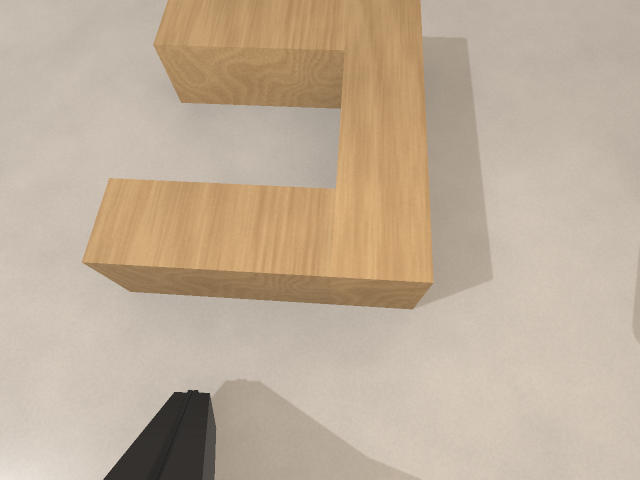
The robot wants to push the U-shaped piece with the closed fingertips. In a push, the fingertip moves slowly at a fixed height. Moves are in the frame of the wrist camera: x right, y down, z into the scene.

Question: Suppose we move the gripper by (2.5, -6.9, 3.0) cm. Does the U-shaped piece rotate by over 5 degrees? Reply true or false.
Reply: false
